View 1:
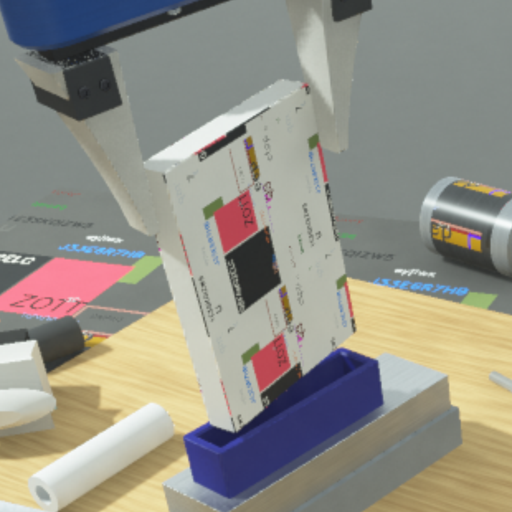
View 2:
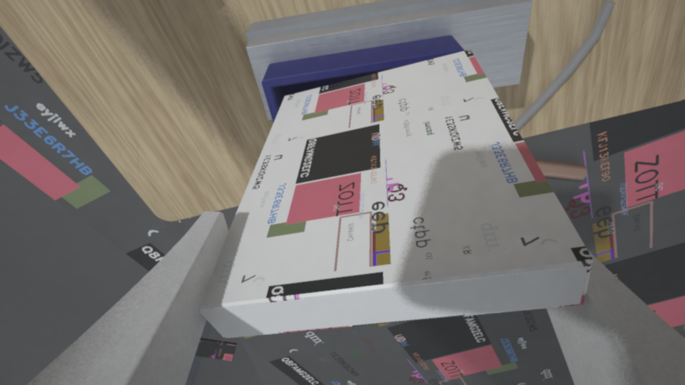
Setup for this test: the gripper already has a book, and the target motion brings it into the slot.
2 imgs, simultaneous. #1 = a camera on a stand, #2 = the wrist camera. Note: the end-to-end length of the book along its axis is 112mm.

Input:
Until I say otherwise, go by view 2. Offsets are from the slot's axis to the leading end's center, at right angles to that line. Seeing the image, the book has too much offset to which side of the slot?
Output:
The right
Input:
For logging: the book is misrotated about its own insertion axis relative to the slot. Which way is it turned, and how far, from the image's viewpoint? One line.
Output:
counterclockwise 8 degrees
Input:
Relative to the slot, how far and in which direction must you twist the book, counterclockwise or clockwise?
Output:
Twist it 8° clockwise.
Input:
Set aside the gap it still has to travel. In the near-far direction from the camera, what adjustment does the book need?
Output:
Move it farther from the camera.
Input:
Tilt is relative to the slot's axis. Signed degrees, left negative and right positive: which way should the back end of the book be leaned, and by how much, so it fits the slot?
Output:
+5°
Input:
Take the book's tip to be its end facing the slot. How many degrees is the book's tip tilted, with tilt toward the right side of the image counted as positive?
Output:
5°
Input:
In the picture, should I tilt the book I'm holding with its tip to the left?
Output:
Yes
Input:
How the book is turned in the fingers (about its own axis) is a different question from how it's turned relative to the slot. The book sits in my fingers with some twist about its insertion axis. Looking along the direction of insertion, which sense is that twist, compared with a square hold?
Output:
Counterclockwise
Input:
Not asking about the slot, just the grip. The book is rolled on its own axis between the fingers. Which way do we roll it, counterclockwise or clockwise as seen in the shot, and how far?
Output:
Clockwise, 15°
